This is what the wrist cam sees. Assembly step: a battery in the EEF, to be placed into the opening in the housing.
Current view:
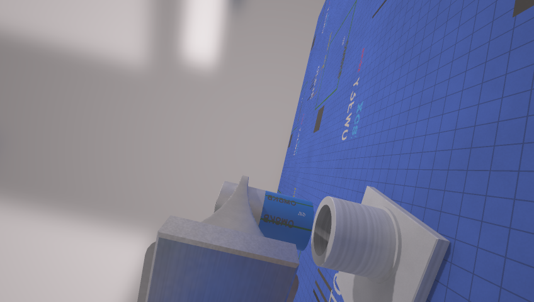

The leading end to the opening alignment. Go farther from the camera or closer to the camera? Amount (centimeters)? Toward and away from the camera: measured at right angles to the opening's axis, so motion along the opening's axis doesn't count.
0.03 cm closer
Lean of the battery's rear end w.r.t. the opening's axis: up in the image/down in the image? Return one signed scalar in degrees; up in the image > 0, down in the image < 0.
0
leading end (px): [306, 225]
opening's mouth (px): [321, 229]
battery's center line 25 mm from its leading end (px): [270, 216]
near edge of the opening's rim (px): [330, 231]
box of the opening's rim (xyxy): [313, 204, 331, 255]
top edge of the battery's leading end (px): [310, 201]
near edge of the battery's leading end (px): [312, 227]
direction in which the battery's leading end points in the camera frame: [0.97, 0.24, 0.03]
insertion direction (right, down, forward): [0.97, 0.24, 0.03]
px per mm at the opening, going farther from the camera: 0.5
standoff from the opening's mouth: 1.11 cm
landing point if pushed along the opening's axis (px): [321, 229]
